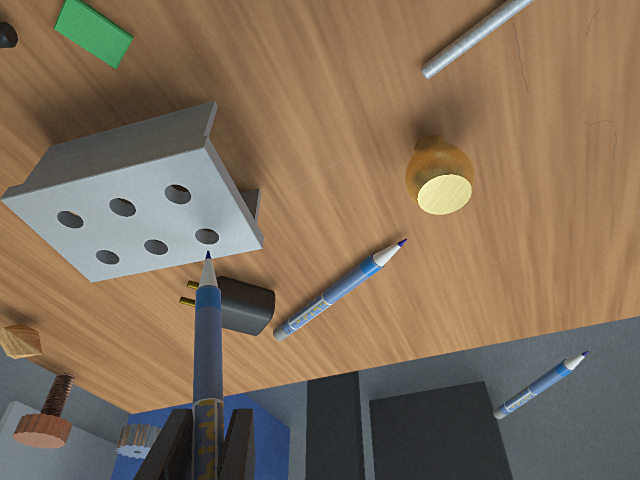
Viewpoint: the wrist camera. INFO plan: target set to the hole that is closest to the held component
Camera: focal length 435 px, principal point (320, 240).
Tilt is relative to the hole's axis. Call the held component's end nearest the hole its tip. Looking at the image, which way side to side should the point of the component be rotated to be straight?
Right

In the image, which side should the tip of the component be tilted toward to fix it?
Right

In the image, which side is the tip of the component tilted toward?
Left

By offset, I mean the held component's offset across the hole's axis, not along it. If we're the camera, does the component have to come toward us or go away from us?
toward us

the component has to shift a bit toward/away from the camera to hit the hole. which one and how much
toward, 5 mm

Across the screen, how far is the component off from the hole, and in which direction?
2 mm to the right

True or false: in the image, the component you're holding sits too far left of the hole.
False
